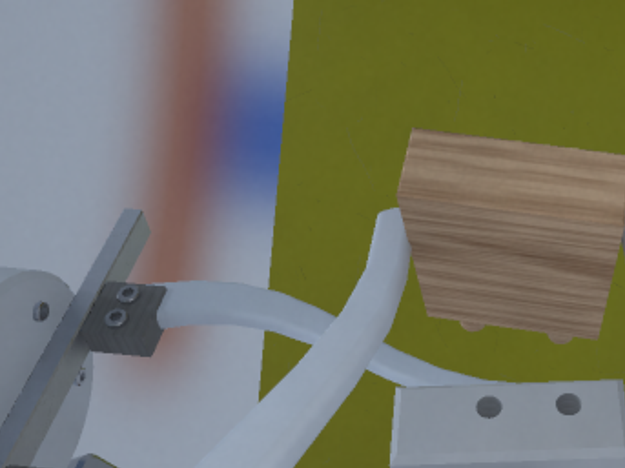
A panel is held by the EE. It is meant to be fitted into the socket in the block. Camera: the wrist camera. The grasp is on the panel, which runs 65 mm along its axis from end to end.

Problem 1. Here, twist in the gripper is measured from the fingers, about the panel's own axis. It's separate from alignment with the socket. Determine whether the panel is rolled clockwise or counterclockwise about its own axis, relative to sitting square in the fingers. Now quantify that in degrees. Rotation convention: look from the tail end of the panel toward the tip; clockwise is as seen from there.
10° clockwise

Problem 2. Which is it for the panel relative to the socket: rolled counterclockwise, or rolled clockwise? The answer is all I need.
clockwise

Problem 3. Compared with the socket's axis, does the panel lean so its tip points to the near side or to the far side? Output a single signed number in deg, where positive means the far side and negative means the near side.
17

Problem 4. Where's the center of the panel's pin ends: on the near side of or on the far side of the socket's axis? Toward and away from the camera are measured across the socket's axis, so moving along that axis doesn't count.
far side

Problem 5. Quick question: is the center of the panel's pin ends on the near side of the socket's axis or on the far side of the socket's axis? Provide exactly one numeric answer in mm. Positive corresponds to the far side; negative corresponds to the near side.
1.6
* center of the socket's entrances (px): (528, 405)
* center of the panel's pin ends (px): (516, 325)
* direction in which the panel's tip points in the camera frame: [0.00, 0.44, 0.90]
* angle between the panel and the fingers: 57°
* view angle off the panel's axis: 20°
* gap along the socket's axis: 28.7 mm
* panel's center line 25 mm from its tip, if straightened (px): (514, 246)
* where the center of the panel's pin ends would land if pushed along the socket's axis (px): (519, 399)
